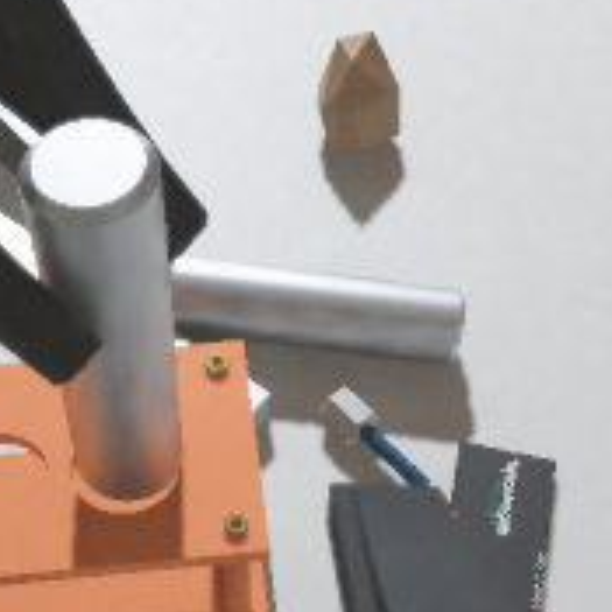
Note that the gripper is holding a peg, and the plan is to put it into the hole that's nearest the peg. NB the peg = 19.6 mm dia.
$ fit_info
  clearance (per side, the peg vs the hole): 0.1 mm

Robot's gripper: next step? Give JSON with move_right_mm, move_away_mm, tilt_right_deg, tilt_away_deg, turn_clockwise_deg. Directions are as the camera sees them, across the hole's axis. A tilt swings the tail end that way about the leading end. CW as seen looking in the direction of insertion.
{"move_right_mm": -1.1, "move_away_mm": -0.9, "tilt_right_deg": 0, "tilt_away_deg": 0, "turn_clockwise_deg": 0}
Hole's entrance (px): x=125, y=466
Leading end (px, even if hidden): x=130, y=460
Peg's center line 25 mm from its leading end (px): x=118, y=380
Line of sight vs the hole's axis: 33°
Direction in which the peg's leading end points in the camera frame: [0.07, 0.48, 0.87]
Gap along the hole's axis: 0.2 mm
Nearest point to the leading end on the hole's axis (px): x=124, y=465
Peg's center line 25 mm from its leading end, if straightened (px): x=117, y=379
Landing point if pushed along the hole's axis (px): x=130, y=461
